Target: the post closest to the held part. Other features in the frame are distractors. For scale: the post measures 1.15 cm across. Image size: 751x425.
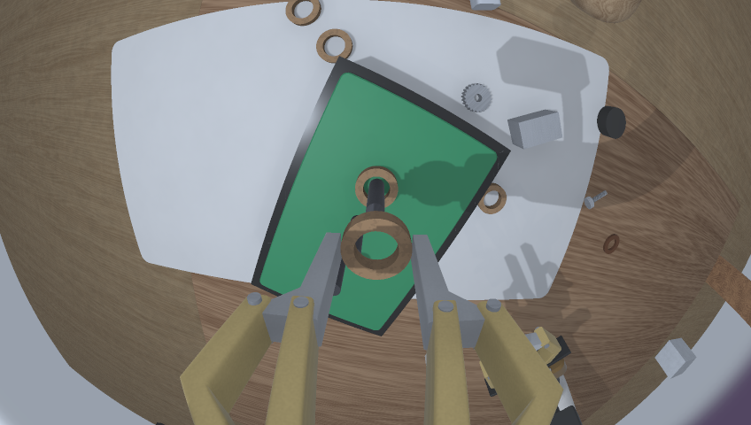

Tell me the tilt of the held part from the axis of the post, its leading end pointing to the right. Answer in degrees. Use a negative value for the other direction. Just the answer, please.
0
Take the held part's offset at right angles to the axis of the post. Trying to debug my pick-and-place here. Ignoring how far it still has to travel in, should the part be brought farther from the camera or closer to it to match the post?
Farther
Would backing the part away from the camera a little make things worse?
No
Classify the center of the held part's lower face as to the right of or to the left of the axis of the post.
right
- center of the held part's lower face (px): x=376, y=241
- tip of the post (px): x=375, y=212
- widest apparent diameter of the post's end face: 19 px
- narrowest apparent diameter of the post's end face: 17 px
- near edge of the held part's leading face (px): x=377, y=210
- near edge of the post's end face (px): x=375, y=203
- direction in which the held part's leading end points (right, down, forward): [0.02, -0.41, 0.91]
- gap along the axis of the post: 41.0 mm
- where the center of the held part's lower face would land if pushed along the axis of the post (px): x=377, y=207
